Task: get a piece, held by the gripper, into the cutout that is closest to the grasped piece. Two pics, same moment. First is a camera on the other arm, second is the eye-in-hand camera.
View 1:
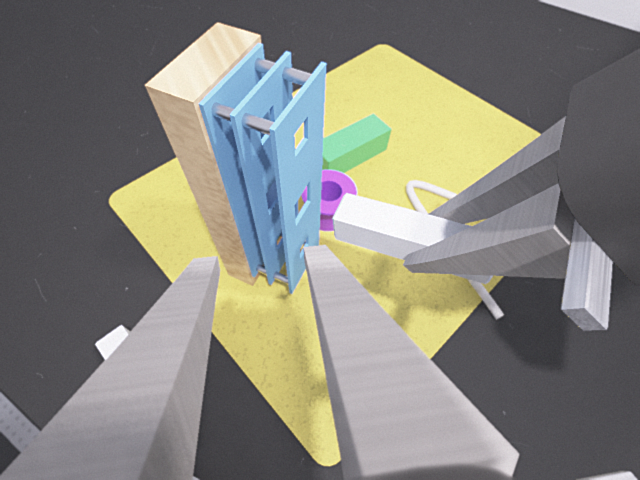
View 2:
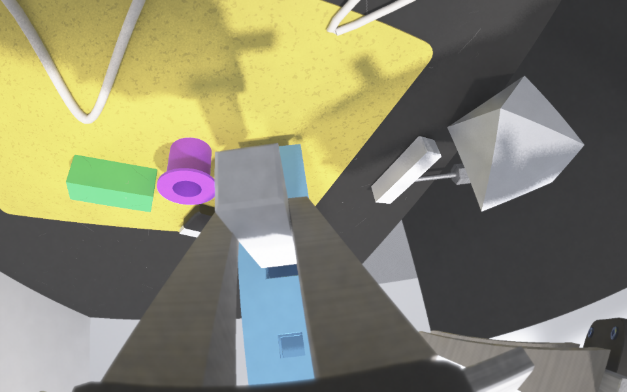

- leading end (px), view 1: [338, 216]
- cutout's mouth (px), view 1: [303, 203]
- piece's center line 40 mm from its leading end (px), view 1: [419, 238]
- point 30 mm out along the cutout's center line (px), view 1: [358, 224]
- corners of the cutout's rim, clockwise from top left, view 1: [310, 180], [310, 201], [296, 225], [295, 205]
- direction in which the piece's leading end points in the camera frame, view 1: [-0.92, -0.28, 0.28]
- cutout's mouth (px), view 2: [281, 260]
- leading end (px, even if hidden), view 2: [278, 248]
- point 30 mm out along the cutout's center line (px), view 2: [275, 238]
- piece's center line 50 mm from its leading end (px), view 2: [261, 209]
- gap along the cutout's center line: 20 mm
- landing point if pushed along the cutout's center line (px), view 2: [281, 262]
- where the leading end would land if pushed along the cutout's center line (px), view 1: [303, 202]
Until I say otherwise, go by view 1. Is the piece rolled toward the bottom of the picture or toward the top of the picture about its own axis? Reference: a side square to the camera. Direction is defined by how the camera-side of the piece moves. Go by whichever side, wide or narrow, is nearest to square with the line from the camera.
up
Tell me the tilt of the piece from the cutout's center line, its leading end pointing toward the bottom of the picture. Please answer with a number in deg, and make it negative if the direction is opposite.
5.3
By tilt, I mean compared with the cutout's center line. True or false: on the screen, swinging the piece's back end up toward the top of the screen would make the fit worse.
True
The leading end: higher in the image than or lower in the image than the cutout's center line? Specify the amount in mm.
0 mm
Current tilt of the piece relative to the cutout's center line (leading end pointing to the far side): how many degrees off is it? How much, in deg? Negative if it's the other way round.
4.8
